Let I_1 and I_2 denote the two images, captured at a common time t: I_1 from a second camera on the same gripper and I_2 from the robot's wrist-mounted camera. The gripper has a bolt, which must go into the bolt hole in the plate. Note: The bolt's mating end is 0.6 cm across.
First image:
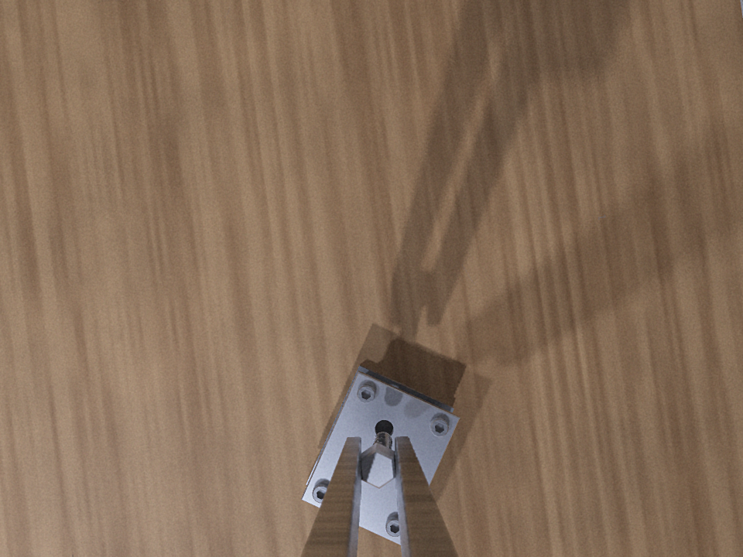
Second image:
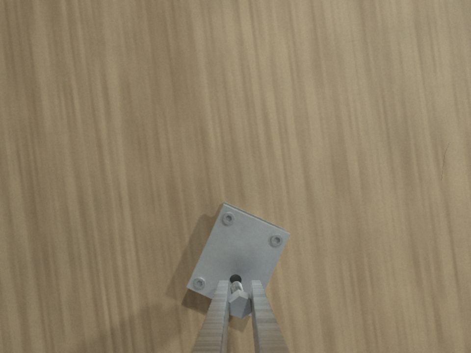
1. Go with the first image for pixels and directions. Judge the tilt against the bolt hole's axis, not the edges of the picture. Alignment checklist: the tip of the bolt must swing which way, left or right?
left
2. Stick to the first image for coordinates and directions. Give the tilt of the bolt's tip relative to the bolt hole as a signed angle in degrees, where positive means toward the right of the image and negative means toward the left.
+4.9°
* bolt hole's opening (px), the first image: (384, 429)
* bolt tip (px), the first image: (383, 440)
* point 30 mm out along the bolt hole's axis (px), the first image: (386, 463)
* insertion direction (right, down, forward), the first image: [0.01, 0.02, 1.00]
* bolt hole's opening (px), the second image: (235, 280)
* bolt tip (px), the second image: (236, 287)
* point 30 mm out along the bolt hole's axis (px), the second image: (234, 305)
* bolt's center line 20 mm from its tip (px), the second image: (240, 304)
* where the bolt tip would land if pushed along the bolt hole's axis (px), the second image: (236, 279)
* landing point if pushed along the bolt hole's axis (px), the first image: (382, 430)
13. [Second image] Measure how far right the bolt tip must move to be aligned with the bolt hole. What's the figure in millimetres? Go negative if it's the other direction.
-0.5
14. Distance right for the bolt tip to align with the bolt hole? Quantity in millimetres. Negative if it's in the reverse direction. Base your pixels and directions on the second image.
-0.5
